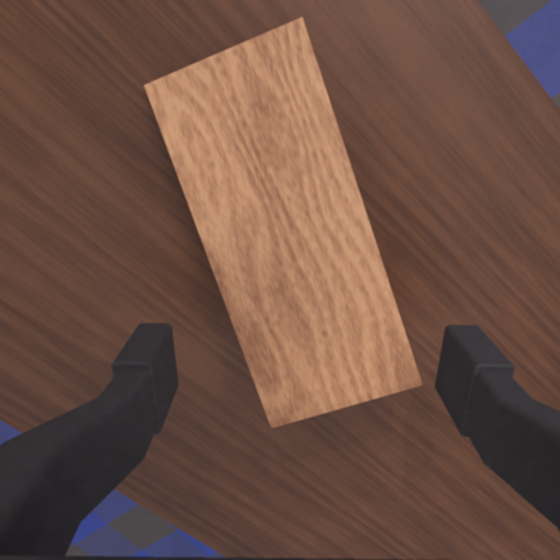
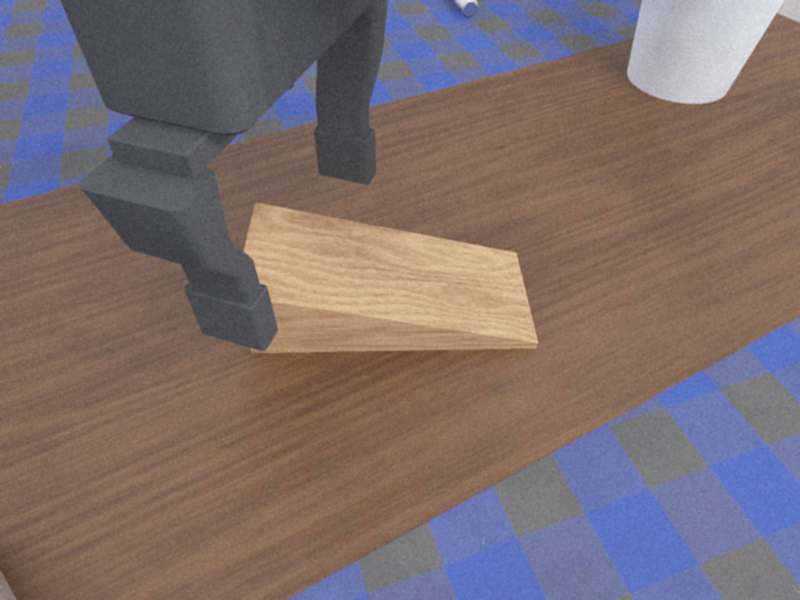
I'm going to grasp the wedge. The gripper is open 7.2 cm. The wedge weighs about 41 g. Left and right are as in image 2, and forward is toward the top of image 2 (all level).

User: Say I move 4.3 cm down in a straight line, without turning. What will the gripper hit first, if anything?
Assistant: The table
